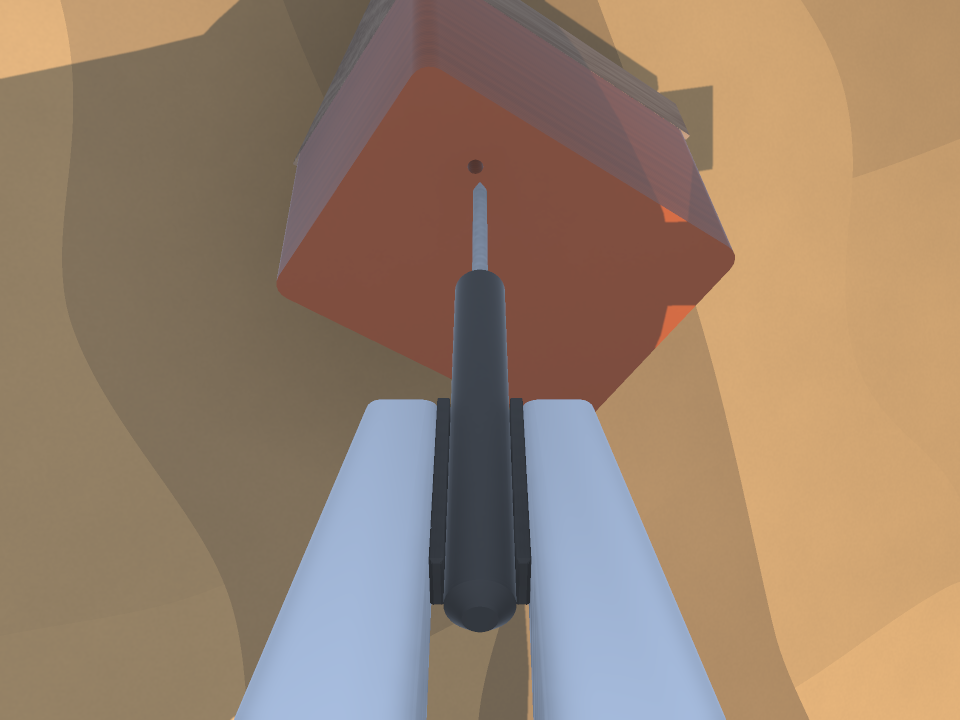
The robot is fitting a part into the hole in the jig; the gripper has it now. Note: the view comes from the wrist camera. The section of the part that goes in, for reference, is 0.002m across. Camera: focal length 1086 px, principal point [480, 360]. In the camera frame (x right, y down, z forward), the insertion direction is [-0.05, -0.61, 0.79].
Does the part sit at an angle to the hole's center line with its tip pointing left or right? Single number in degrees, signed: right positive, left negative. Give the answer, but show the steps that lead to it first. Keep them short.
Tip at [479, 183]
50 mm back along its center line: [479, 378]
If it were straight, that would be at [501, 402]
The difference has a component of 19.2 px left
At about 9.11 px/mm, that's 19.2 / 9.11 = 2.1 mm
Its rear end leans asin(2.1 / 50) = 2° that way, so its tip points right
Final answer: 2
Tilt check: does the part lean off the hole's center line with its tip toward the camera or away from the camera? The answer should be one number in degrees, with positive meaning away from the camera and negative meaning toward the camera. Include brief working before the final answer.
If it were straight, the part would be seen about 29° from end-on
It's seen about 25° from end-on
Its rear end leans 29 - 25 = 4° toward the camera, so its tip points away from the camera
Final answer: 4
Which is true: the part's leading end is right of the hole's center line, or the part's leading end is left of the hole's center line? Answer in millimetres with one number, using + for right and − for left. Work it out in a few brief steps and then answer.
Tip at [479, 183], hole at [475, 166]
Gap along the axis ≈ 1.3 mm
Pushed straight in, it lands at [479, 178]
Its miss has a component of 2.9 px right
Scale that way ≈ 6.79 px/mm
Offset = 2.9 / 6.79 = 0.4 mm
Final answer: 0.4
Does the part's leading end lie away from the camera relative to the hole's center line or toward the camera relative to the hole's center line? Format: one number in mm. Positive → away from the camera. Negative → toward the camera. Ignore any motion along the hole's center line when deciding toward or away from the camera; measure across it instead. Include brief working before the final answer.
Tip at [479, 183], hole at [475, 166]
Gap along the axis ≈ 1.3 mm
Pushed straight in, it lands at [479, 178]
Its miss has a component of 12.4 px away from the camera
Scale that way ≈ 6.06 px/mm
Offset = 12.4 / 6.06 = 2.0 mm
Final answer: 2.0
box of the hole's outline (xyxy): [467, 159, 483, 173]
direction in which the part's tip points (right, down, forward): [0.00, -0.56, 0.83]
